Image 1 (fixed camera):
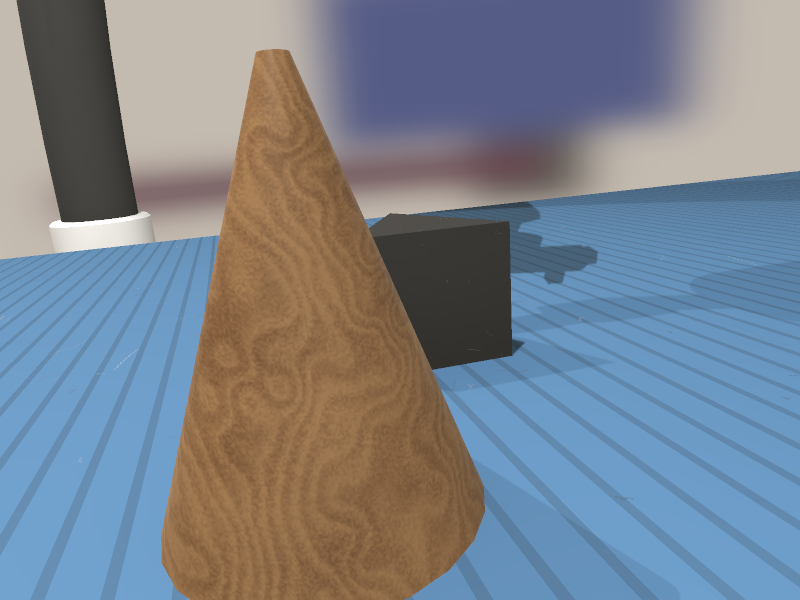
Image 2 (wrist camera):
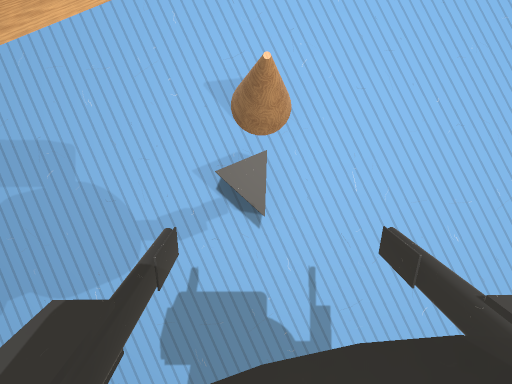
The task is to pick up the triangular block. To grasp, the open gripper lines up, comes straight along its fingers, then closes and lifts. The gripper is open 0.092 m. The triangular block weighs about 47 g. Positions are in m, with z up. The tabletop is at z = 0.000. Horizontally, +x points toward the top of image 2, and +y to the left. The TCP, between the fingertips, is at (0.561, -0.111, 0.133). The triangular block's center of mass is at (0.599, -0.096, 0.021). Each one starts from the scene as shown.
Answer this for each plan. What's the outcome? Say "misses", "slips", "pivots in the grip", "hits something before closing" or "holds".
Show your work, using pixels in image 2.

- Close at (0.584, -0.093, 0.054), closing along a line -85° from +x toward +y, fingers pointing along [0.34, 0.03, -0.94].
Open fingertips: (186, 201) and (302, 191)
Their height above the table: 0.054 m
Way in: clear.
Between the pads: nothing. They close 0.009 m short of it.
Answer: misses

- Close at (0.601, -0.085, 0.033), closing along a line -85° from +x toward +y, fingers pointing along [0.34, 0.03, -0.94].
Open fingertips: (183, 183) and (288, 174)
Their height above the table: 0.033 m
Way in: clear.
The fingers overlap it by 0.013 m from their tips.
Width at the pads: 0.042 m
Once gripped, the pads press on it head-on.
Weight: about 47 g
Center of mass: (249, 181)
The pads can hold that.
Answer: holds

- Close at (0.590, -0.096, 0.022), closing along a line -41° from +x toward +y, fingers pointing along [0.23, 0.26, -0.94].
Open fingertips: (215, 229) and (281, 154)
Their height above the table: 0.022 m
Way in: clear.
The fingers overlap it by 0.025 m from their tips.
Width at the pads: 0.030 m
Once gripped, the pads press on it about 25° from head-on.
Weight: about 47 g
Center of mass: (249, 181)
The pads can hold that.
Answer: holds

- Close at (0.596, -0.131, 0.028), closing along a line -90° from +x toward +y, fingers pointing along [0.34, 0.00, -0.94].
Open fingertips: (236, 184) and (338, 185)
Their height above the table: 0.028 m
Way in: a finger hits the triangular block at (235, 189).
Answer: hits something before closing

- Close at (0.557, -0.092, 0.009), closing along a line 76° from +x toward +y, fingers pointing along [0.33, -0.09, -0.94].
Open fingertips: (198, 214) and (290, 238)
Their height above the table: 0.009 m
Way in: clear.
Between the pads: nothing. They close 0.009 m to the side of it.
Answer: misses
